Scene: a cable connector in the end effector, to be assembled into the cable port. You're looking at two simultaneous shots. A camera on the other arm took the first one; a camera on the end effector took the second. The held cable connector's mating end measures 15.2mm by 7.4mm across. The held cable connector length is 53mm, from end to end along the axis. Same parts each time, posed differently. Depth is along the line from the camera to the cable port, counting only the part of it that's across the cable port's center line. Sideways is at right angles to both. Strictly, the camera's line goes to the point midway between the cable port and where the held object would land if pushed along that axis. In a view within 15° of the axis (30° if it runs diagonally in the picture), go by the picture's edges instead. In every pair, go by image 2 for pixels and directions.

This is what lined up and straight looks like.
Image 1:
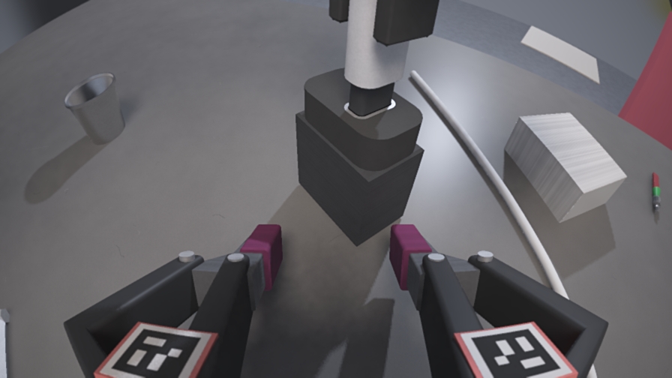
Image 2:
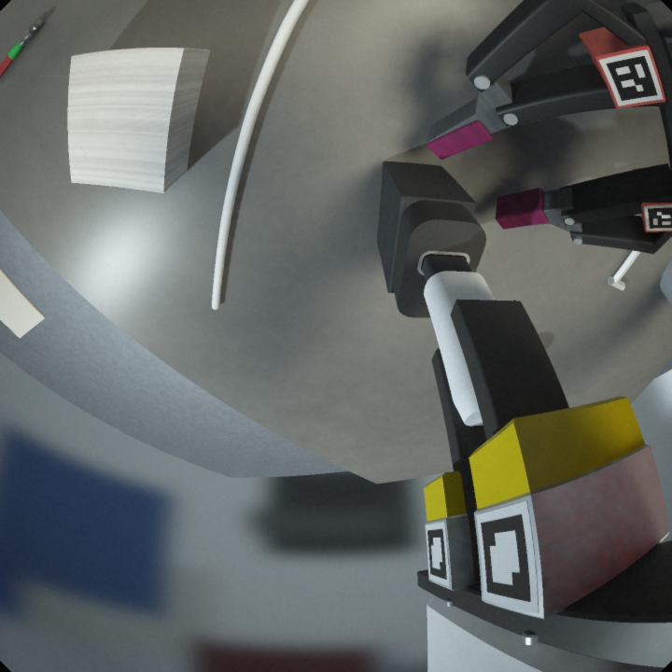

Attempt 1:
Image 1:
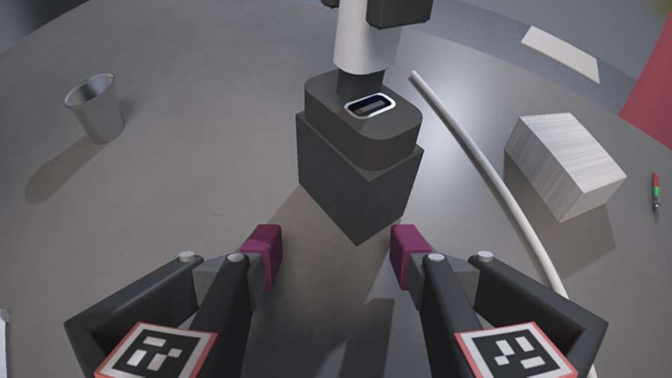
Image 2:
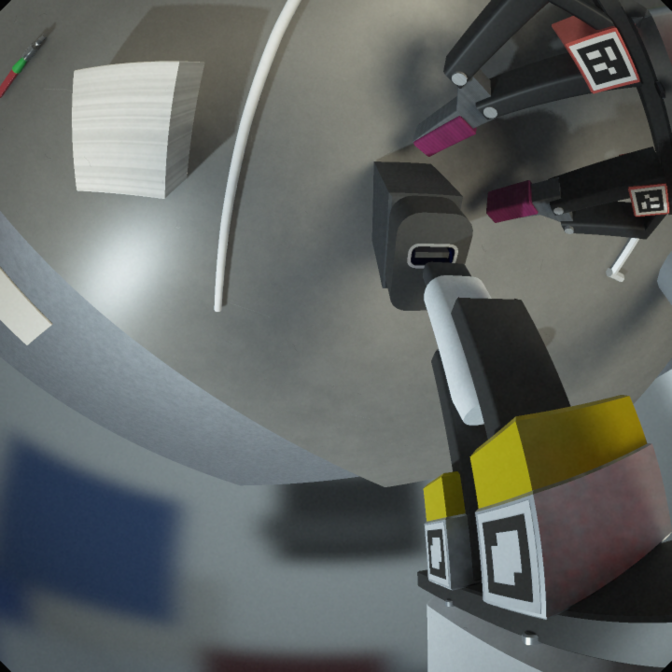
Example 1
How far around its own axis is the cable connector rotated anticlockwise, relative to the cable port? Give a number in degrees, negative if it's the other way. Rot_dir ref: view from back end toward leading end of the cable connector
-1
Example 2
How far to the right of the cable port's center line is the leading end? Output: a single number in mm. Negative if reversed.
1
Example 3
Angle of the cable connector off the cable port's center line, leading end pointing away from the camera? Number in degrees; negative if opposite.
4
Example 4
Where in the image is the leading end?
[444, 271]

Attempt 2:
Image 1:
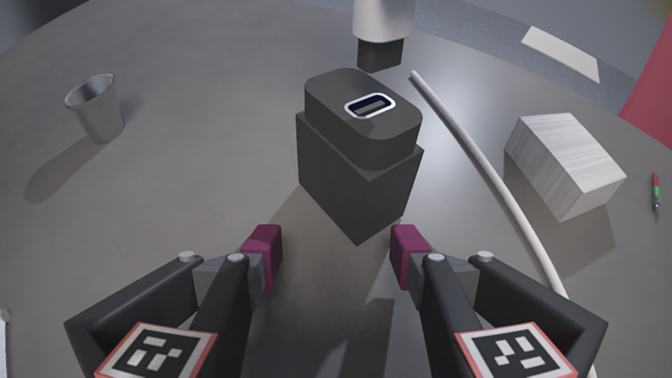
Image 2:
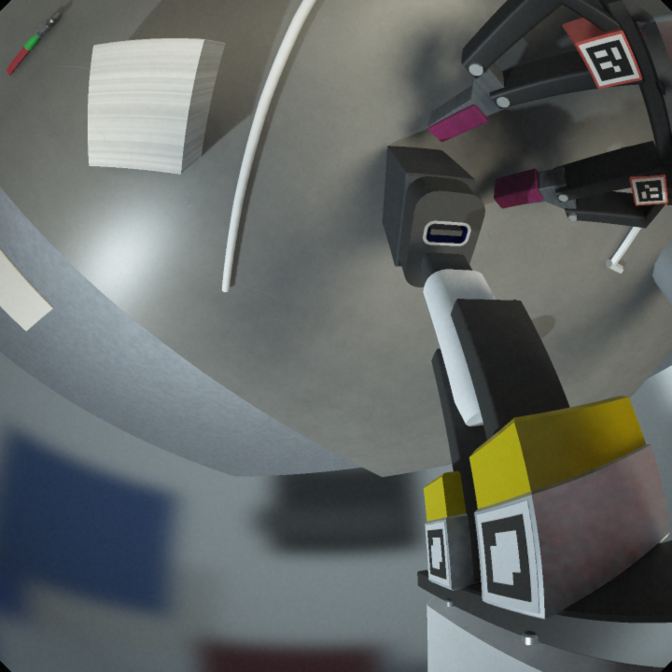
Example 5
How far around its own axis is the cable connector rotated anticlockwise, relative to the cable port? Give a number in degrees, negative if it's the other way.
-2
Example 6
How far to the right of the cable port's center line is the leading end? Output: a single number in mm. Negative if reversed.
-6
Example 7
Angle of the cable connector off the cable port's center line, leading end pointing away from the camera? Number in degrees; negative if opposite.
-2
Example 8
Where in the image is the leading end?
[443, 261]

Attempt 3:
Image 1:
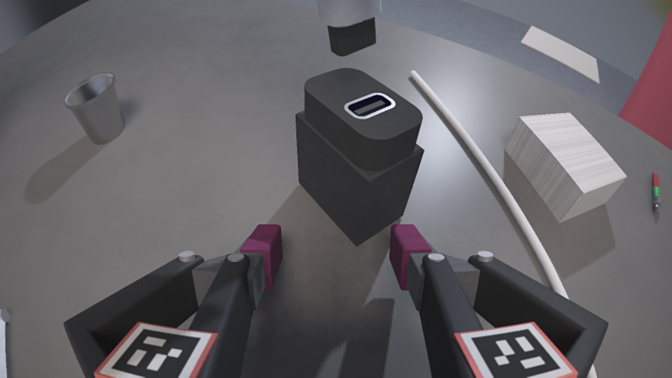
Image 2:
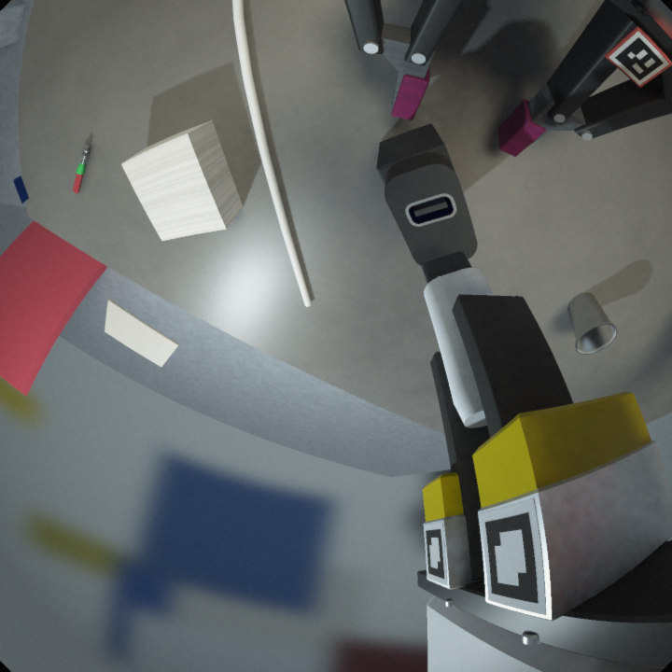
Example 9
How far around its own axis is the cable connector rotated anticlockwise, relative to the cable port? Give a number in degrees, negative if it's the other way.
-4
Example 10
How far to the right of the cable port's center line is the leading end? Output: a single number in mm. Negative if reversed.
1
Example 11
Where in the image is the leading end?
[444, 264]
